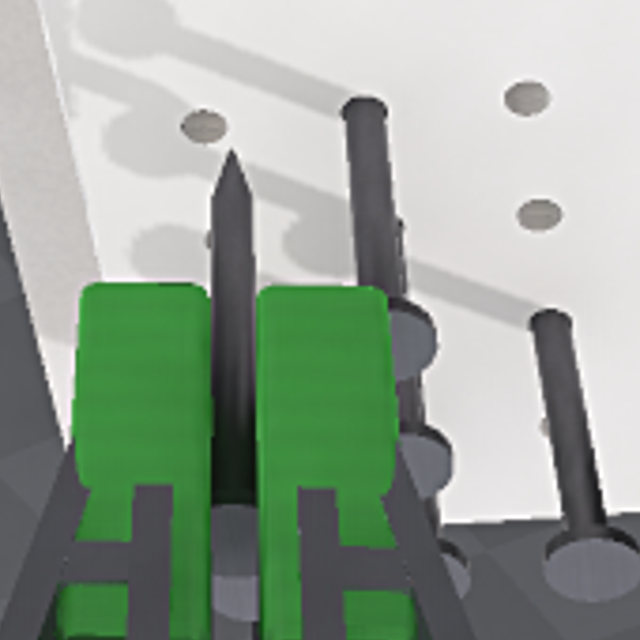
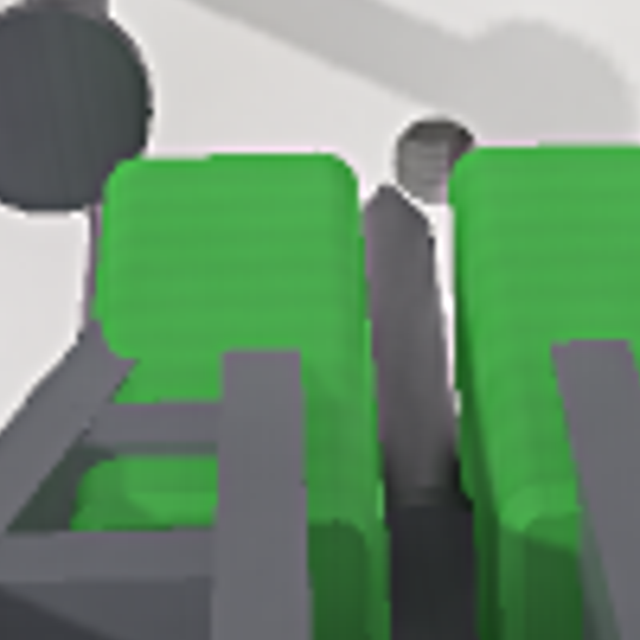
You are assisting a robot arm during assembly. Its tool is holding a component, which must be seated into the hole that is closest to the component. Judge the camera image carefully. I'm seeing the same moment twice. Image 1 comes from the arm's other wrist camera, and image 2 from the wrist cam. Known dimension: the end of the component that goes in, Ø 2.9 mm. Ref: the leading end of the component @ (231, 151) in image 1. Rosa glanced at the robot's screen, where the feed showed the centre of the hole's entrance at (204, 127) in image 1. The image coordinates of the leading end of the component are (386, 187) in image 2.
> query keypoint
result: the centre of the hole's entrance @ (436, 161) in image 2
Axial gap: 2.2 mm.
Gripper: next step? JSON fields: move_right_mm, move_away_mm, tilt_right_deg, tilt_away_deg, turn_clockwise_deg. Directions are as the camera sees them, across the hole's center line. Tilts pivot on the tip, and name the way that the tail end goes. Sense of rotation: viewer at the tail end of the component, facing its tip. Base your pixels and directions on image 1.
{"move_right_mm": -1.9, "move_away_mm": 0.0, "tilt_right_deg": 0, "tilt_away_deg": 0, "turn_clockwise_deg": 0}
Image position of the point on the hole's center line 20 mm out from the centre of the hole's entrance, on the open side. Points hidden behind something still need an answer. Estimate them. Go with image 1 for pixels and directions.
(202, 370)
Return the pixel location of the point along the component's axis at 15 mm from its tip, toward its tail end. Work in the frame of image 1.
(233, 333)
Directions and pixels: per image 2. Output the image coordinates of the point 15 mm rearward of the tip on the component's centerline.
(405, 381)
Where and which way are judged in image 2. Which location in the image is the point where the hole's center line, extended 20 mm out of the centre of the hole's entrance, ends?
(472, 423)
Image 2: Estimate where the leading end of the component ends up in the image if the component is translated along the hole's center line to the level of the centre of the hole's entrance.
(384, 162)
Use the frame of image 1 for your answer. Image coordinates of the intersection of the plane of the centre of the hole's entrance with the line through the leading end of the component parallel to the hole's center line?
(231, 127)
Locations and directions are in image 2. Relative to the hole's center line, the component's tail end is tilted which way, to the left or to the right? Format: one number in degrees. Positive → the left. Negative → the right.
0
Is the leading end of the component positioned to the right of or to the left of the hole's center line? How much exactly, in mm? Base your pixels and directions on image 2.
1.9 mm left
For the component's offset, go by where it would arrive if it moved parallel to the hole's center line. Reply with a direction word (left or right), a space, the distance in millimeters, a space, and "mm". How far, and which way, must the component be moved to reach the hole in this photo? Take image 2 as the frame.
right 1.9 mm
